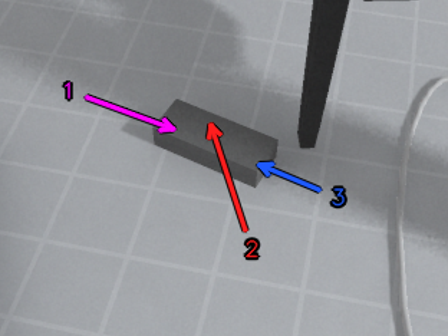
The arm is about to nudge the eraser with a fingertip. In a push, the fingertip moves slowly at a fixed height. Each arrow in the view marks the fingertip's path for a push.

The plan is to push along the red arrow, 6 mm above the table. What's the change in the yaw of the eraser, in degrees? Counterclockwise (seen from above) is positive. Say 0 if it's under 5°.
32
